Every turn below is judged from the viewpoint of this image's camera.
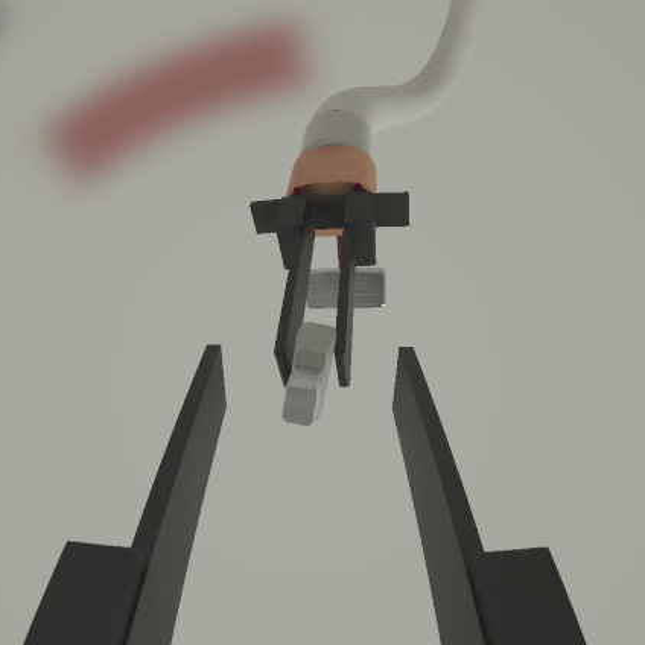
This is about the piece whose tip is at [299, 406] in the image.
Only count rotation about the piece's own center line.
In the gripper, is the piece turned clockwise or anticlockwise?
Clockwise

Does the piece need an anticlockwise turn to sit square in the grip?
Yes
